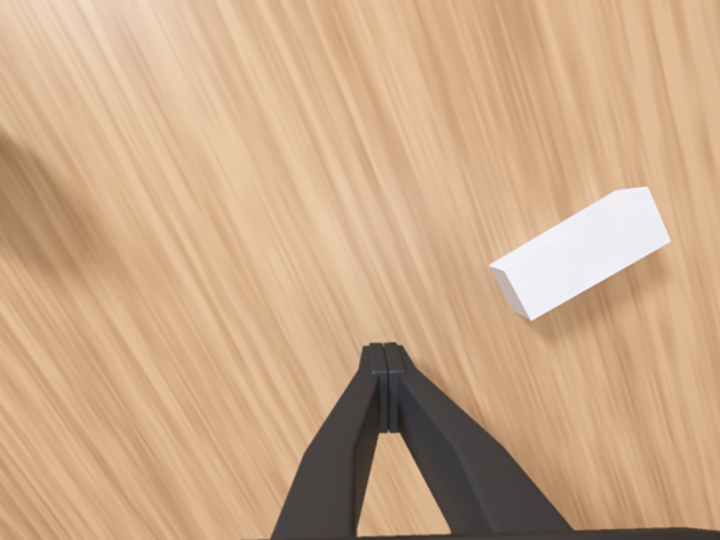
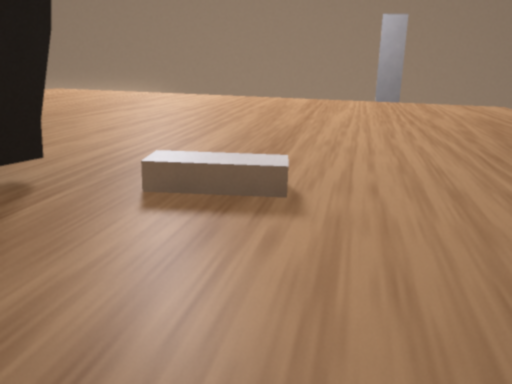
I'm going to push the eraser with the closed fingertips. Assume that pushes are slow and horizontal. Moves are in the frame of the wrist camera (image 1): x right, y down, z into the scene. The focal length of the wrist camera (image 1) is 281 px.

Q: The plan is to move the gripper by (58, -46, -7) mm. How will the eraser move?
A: It slides, and turns clockwise by about 20° (seen from above).

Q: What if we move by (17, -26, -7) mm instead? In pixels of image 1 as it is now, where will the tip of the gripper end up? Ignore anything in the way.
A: (427, 309)

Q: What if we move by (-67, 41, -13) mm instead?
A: (210, 488)
